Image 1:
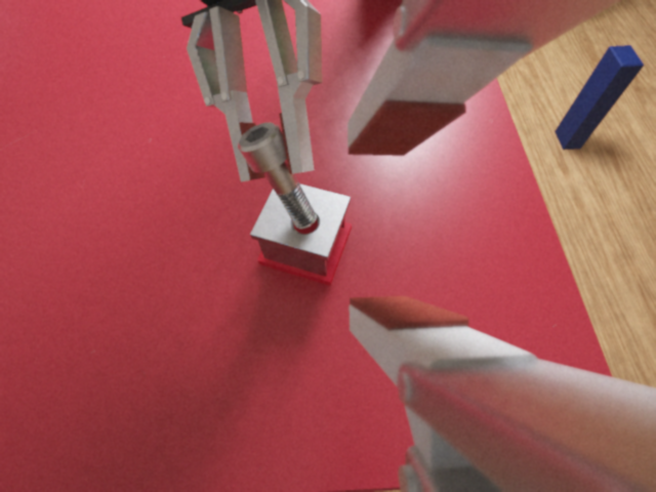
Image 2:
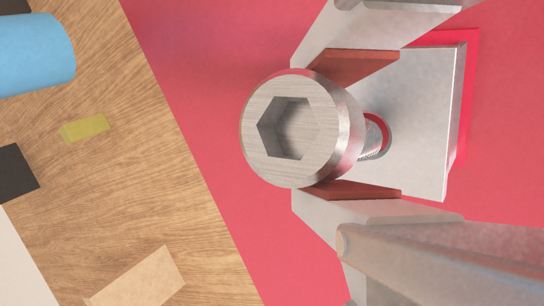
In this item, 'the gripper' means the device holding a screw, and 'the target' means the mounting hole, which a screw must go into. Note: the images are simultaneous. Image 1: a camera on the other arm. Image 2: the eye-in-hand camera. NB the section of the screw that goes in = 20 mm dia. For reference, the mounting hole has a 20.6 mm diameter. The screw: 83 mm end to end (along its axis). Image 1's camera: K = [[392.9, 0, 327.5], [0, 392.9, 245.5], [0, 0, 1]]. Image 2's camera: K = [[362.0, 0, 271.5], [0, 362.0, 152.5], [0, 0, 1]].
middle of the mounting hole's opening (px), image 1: [305, 221]
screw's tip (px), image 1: [305, 220]
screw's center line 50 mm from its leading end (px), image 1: [278, 172]
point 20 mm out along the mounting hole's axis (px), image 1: [303, 208]
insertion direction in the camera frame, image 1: [0.03, 0.49, 0.87]
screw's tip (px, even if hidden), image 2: [361, 139]
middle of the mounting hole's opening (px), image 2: [365, 135]
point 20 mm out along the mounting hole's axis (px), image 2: [348, 151]
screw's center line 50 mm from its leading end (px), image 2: [327, 134]
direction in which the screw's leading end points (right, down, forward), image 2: [0.45, 0.00, 0.89]
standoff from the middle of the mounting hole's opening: 4 mm
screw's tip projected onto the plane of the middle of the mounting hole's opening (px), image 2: [364, 136]
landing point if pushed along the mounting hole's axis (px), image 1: [306, 222]
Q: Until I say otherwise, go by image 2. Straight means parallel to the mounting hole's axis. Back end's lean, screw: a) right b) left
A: a
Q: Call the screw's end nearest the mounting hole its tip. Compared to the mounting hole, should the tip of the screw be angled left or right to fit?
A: Right.
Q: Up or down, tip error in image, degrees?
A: Down 24°
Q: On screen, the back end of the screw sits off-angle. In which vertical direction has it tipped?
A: Up
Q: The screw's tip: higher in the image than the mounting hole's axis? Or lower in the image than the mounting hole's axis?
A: lower
